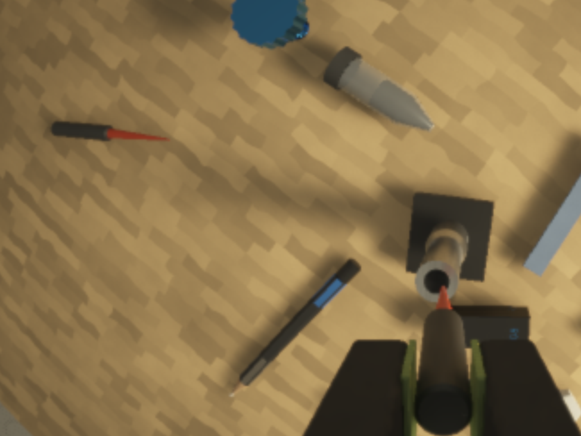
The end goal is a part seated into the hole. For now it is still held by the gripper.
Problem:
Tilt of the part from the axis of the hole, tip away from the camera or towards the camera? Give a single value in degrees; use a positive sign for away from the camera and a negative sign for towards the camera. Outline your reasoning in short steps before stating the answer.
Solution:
If it were straight, the part would be seen about 16° from end-on
It's seen about 12° from end-on
Its tail end leans 16 - 12 = 4° towards the camera, so its tip points away from the camera
So: 4

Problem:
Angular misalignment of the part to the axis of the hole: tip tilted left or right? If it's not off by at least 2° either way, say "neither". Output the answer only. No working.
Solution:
left

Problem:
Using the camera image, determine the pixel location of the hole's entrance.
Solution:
[436, 281]

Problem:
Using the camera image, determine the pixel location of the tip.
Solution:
[443, 287]

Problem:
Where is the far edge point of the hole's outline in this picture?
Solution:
[433, 293]

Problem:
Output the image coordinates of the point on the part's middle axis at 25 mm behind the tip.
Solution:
[443, 303]

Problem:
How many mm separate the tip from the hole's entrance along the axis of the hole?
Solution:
Unclear from this far: probably 0 to 14 mm. A closer look would settle it.

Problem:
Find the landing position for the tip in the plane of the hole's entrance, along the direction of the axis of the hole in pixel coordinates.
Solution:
[444, 282]

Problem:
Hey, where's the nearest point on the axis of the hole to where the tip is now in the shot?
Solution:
[434, 287]
